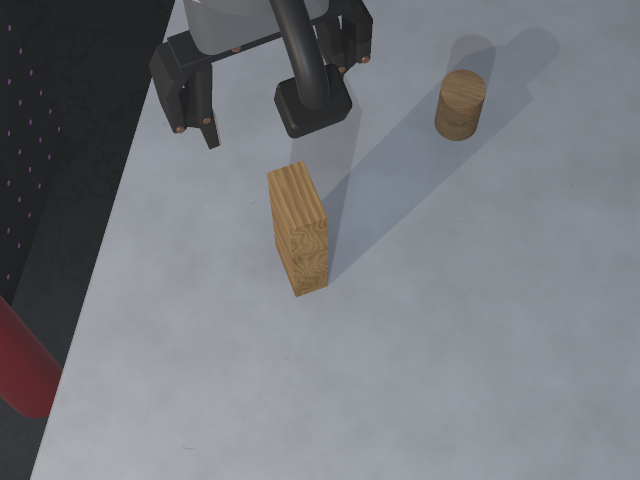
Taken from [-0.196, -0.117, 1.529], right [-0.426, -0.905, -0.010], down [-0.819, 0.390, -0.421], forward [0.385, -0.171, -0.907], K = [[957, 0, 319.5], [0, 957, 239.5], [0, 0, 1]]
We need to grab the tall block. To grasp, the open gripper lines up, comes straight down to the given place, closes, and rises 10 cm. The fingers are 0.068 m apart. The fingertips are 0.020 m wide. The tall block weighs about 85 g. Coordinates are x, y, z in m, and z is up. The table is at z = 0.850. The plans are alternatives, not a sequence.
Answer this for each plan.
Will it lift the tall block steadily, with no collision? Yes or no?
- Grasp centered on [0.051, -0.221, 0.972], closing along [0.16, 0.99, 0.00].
No
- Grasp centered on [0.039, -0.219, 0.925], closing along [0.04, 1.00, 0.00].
No
